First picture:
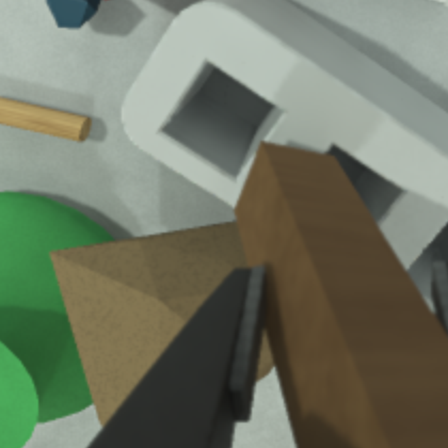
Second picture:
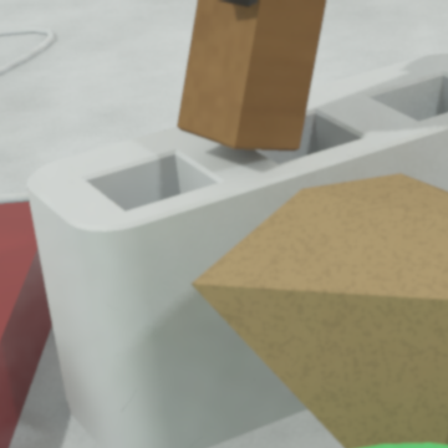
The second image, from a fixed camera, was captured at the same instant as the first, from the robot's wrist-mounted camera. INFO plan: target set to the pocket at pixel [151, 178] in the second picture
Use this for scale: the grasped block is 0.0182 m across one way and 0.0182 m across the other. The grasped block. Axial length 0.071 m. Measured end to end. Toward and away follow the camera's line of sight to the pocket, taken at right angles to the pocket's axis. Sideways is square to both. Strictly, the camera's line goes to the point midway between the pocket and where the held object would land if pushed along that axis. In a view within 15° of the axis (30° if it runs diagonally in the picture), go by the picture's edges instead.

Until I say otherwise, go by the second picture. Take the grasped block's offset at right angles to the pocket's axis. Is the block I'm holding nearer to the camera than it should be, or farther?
It's farther than it should be.

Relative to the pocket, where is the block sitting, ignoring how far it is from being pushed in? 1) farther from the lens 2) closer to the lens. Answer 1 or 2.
1

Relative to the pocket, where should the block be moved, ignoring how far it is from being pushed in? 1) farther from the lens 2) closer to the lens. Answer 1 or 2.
2

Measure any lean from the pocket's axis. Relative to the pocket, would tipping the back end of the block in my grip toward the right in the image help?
No

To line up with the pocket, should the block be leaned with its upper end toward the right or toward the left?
Its upper end should be leaned toward the left.

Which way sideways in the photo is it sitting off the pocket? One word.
right

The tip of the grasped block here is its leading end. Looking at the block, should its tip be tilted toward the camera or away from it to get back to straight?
away

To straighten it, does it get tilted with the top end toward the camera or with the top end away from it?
Top toward
